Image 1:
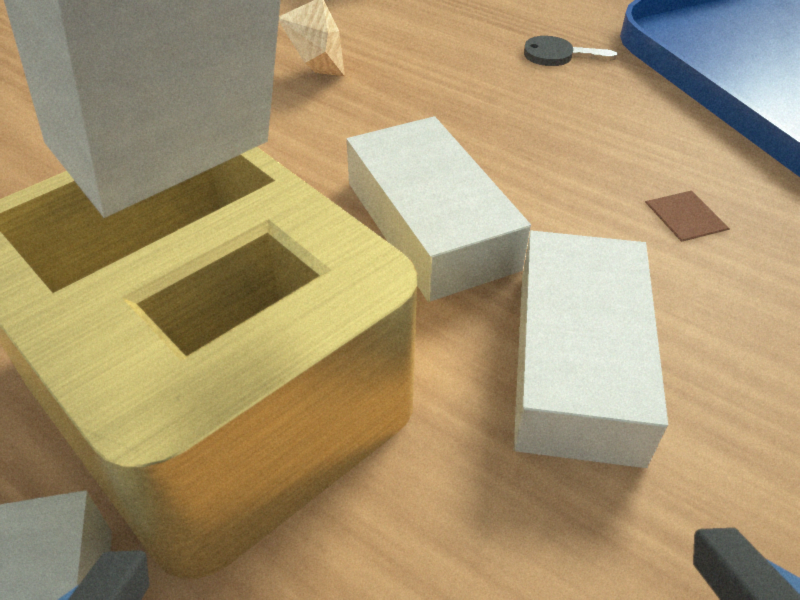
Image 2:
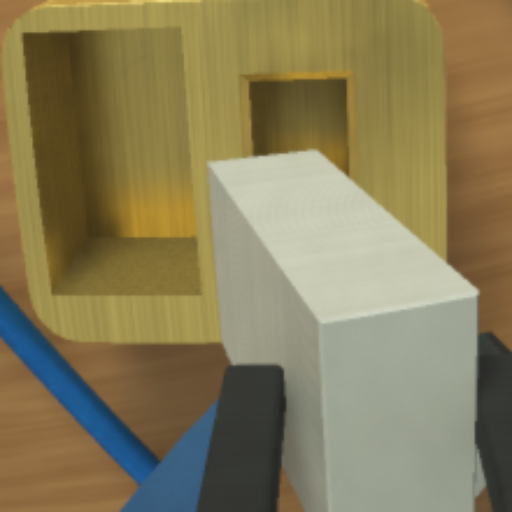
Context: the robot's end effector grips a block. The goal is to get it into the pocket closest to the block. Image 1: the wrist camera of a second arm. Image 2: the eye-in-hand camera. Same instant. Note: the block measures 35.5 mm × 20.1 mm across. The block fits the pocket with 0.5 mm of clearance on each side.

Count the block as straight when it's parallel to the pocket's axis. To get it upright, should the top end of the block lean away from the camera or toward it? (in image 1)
away
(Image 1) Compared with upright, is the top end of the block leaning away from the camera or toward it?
toward
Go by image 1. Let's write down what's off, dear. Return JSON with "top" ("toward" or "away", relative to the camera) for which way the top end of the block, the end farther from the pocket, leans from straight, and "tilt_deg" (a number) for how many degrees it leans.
{"top": "toward", "tilt_deg": 16}
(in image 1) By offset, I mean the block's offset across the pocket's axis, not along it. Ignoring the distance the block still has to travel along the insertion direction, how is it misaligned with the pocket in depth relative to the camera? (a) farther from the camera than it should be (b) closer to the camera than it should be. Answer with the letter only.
a
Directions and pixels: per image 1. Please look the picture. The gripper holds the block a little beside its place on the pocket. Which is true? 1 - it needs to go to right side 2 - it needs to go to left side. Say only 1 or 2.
1
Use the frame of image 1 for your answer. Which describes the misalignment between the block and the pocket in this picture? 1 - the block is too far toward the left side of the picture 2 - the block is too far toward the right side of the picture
1
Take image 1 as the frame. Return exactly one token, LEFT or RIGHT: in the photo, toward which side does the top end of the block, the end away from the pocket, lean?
RIGHT
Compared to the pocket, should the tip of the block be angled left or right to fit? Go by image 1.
Right.
